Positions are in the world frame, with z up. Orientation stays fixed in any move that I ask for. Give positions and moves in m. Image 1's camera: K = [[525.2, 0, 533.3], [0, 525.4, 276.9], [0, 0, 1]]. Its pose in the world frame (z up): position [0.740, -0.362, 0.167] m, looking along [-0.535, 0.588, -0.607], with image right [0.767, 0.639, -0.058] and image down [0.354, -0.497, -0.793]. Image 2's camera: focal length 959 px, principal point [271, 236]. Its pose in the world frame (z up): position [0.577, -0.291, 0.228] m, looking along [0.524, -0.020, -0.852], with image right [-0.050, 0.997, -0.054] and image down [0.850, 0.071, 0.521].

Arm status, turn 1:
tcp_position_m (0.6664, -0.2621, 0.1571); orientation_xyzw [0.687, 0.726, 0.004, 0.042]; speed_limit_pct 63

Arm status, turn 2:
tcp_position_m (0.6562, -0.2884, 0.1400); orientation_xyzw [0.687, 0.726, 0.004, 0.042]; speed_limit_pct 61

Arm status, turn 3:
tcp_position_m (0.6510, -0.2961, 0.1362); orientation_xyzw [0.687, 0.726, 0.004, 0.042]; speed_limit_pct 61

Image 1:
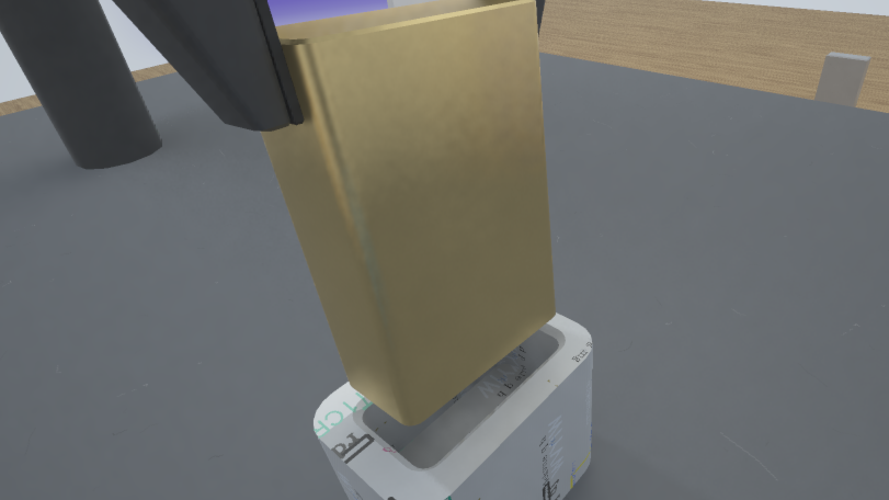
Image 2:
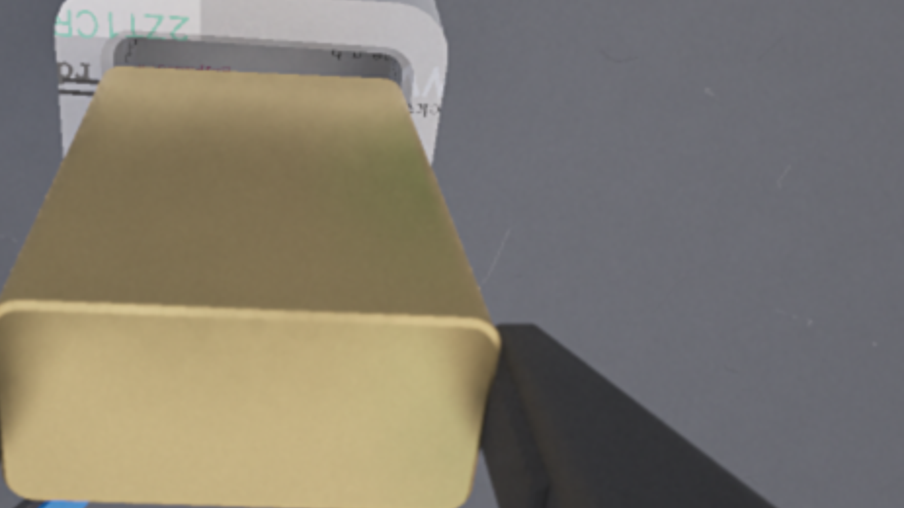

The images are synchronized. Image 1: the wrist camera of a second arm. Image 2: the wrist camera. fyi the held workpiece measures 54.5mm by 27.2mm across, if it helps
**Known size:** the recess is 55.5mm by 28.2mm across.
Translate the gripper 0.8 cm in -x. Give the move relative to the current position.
(-0.0080, 0.0000, 0.0000)

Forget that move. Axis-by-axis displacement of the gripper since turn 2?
(-0.0052, -0.0077, -0.0038)
